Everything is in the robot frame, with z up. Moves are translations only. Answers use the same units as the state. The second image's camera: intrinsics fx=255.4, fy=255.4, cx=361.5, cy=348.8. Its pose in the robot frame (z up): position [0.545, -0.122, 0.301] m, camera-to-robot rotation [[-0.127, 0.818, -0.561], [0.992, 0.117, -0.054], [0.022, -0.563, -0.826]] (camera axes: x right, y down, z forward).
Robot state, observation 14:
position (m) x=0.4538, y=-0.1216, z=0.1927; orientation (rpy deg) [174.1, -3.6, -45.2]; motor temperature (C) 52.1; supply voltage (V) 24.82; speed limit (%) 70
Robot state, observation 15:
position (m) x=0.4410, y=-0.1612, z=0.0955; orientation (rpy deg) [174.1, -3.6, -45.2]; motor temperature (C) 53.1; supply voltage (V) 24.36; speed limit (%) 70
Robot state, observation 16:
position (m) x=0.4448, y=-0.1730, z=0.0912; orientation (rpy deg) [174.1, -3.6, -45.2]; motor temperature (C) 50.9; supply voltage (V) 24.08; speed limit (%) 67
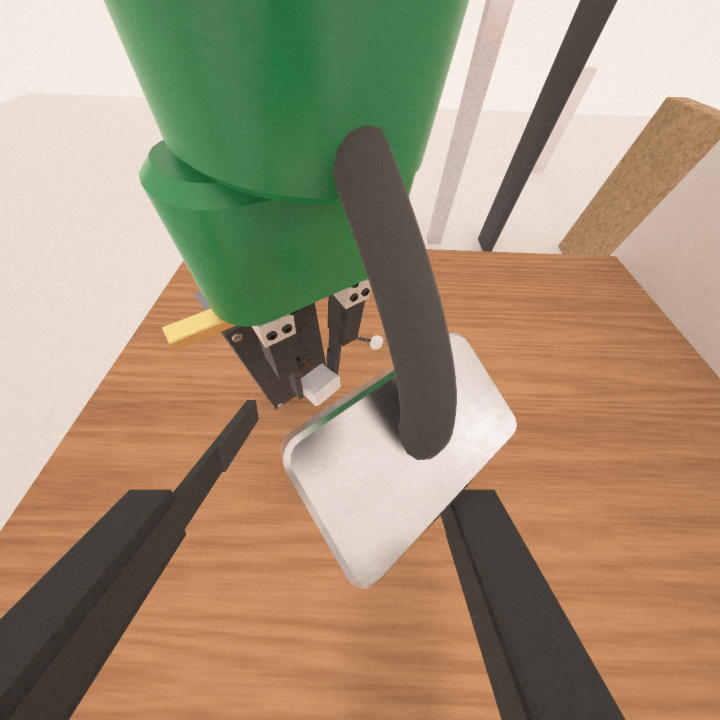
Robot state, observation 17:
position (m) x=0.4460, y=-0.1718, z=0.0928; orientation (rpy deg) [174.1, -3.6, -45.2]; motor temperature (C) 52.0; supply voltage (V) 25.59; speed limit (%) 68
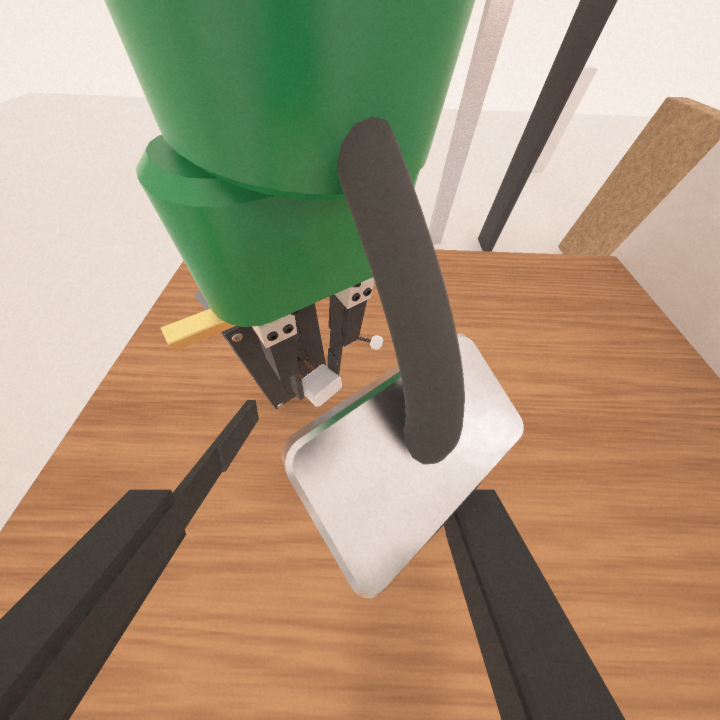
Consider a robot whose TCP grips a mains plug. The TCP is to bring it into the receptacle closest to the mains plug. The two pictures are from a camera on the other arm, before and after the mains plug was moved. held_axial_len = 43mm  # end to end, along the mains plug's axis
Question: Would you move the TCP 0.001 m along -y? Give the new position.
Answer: x=0.4460, y=-0.1728, z=0.0928

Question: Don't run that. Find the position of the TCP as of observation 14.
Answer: x=0.4538, y=-0.1216, z=0.1927
